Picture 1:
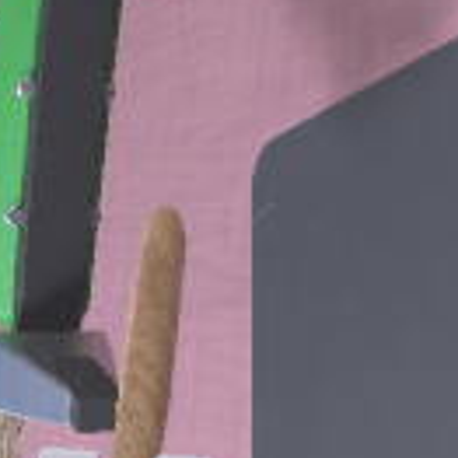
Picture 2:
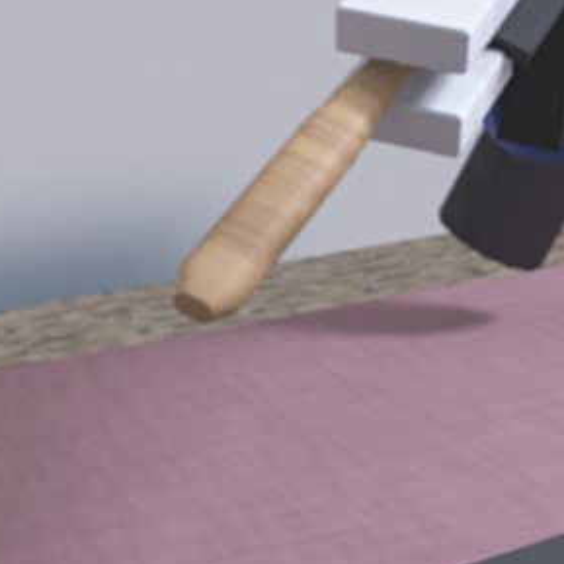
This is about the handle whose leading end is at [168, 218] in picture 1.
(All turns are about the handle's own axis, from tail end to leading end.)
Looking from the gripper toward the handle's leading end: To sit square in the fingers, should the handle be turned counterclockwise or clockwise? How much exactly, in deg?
clockwise, 15.6°
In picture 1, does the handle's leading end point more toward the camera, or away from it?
away
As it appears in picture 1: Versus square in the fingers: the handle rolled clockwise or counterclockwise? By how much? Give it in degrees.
counterclockwise, 15.6°
